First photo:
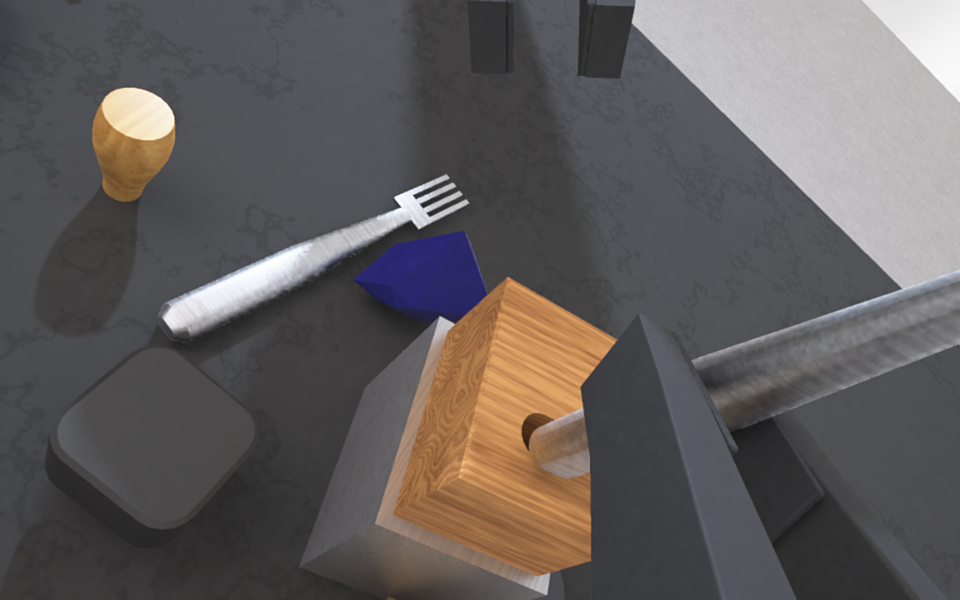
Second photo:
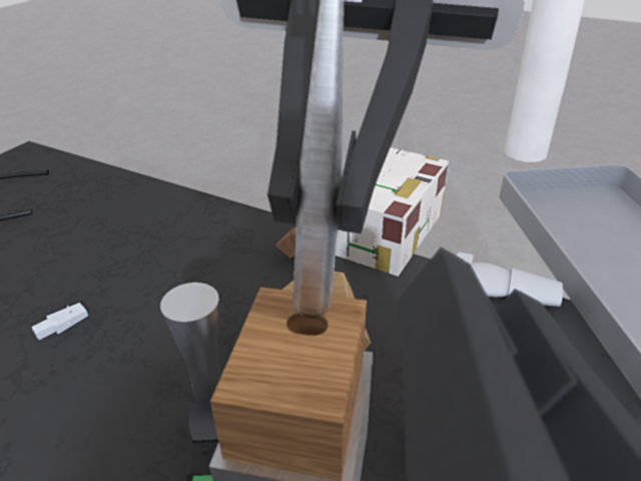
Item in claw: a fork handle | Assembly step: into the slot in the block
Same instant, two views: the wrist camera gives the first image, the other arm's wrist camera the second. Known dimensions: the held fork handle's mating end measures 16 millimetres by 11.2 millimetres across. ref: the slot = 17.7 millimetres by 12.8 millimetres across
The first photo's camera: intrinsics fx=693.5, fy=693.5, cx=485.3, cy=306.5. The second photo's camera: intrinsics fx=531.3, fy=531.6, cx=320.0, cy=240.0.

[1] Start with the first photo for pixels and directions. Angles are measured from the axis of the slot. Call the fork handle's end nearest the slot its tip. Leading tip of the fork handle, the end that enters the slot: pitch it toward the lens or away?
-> Toward the lens

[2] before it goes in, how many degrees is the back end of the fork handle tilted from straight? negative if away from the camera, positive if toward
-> +8°

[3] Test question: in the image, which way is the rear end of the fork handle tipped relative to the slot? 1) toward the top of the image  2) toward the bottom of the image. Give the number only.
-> 2

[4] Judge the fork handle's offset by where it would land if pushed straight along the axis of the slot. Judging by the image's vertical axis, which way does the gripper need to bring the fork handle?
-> Up

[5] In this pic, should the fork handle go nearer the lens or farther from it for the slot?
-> Farther

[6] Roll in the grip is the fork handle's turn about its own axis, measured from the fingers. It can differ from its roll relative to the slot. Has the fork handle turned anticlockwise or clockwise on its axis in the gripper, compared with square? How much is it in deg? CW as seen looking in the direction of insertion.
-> anticlockwise, 1 deg

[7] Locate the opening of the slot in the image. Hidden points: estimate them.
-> [549, 440]

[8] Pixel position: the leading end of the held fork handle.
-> [548, 454]

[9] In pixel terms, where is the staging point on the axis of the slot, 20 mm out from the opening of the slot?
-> [598, 414]

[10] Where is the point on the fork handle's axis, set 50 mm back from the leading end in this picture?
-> [682, 406]

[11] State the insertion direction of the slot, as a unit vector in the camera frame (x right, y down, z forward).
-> [-0.51, 0.45, 0.73]

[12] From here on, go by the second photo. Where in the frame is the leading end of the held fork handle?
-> [311, 313]

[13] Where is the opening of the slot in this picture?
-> [307, 323]

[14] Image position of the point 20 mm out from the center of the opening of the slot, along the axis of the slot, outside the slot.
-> [306, 287]

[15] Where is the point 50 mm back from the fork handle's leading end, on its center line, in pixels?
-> [318, 205]

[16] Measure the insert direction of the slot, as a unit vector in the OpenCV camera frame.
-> [0.01, 0.81, 0.59]

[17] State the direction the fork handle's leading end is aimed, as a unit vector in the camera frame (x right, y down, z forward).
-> [-0.06, 0.88, 0.48]

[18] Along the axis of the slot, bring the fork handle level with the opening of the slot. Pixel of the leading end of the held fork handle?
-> [311, 315]

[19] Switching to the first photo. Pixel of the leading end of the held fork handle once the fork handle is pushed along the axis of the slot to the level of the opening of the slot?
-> [545, 456]
